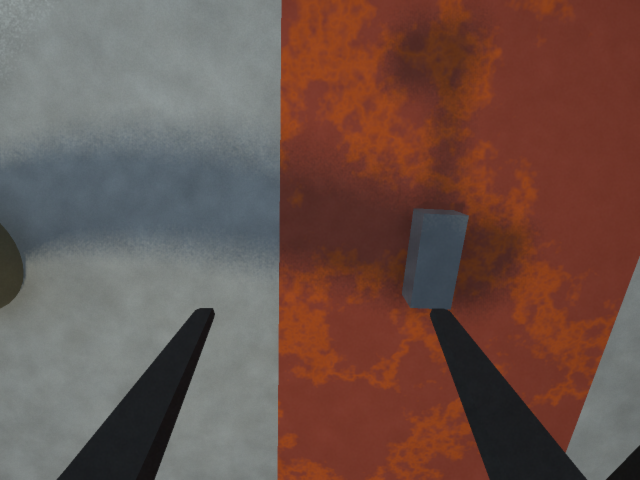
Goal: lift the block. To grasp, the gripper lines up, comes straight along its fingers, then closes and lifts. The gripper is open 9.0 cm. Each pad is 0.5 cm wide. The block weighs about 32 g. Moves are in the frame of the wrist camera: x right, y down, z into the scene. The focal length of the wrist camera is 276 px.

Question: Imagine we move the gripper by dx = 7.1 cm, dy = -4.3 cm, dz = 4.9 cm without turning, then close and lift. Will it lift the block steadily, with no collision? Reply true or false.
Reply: false

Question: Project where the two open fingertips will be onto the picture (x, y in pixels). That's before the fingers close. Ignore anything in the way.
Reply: [365, 218] and [517, 218]

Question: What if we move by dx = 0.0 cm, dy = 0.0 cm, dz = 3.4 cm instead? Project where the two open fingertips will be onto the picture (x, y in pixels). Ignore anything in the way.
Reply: [238, 294] and [405, 295]
